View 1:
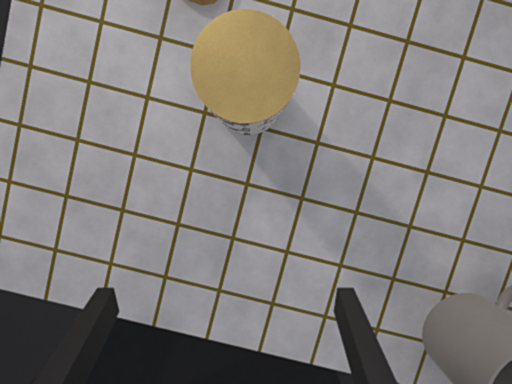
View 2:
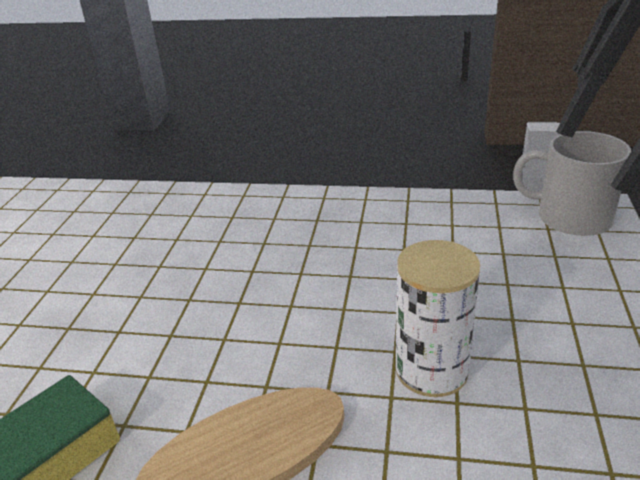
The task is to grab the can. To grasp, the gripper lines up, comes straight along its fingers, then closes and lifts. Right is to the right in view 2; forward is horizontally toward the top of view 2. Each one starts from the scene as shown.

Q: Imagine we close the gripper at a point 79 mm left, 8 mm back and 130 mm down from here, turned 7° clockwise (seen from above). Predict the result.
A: It slips out as the fingers close.

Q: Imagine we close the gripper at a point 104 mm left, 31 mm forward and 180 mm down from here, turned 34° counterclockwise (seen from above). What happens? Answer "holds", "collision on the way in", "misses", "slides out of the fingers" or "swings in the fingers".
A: collision on the way in

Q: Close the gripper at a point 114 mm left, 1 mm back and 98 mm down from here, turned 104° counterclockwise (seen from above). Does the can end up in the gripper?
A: Yes

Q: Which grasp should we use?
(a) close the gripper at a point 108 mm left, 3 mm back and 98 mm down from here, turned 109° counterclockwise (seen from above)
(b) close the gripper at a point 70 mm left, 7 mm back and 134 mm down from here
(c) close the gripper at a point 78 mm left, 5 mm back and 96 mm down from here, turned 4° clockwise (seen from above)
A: (a)

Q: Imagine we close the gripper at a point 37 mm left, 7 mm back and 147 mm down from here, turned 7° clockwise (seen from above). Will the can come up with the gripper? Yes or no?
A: No

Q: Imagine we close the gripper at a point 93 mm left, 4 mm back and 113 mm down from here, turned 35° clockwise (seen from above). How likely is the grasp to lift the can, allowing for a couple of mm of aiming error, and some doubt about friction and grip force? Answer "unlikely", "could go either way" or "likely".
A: likely

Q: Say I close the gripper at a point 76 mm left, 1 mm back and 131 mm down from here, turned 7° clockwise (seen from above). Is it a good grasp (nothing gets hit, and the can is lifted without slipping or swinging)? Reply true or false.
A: false

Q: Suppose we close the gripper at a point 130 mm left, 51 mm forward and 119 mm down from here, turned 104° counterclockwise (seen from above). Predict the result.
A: The fingers miss it, and close on air.

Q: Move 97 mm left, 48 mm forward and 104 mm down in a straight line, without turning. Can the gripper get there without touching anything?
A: No.

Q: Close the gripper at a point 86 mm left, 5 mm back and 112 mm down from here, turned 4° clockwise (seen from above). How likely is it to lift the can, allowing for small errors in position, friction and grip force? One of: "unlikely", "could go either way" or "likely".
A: could go either way
